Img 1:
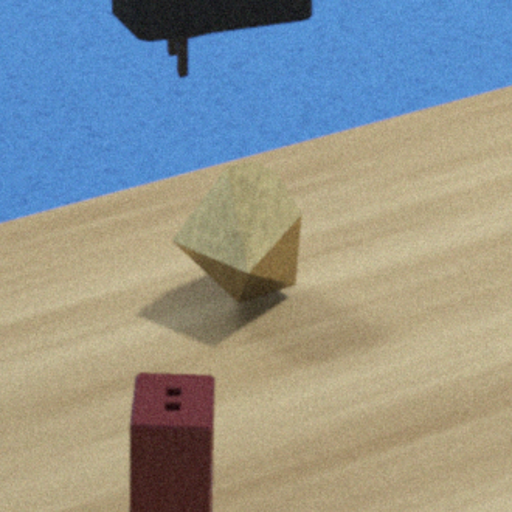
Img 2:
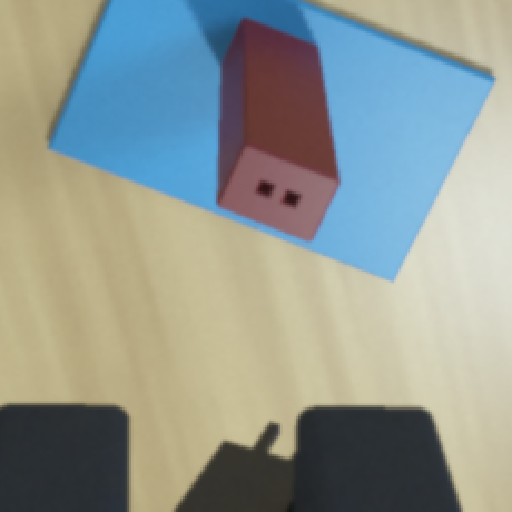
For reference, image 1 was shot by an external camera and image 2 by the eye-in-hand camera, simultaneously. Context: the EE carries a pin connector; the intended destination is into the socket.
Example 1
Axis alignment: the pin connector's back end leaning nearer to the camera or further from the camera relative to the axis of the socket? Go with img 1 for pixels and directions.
nearer

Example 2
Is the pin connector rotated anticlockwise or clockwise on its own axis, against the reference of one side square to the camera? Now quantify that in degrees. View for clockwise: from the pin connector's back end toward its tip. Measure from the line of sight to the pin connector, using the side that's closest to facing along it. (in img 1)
anticlockwise, 18°

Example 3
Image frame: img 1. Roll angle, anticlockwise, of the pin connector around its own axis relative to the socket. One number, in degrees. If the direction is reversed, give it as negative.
+21

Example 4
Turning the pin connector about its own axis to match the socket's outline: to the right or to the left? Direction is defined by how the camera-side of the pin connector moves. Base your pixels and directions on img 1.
left
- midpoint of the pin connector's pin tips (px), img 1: x=177, y=63
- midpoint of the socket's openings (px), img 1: x=173, y=399
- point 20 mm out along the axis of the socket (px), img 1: x=175, y=249
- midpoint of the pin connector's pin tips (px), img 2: x=293, y=432
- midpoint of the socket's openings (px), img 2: x=278, y=194
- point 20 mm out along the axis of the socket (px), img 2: x=283, y=287
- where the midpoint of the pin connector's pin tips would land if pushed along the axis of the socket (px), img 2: x=278, y=194
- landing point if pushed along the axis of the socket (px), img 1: x=173, y=399

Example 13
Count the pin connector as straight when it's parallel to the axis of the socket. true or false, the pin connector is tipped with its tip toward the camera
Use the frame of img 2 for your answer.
false

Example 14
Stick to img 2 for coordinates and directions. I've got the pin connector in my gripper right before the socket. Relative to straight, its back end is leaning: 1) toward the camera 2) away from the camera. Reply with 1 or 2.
1
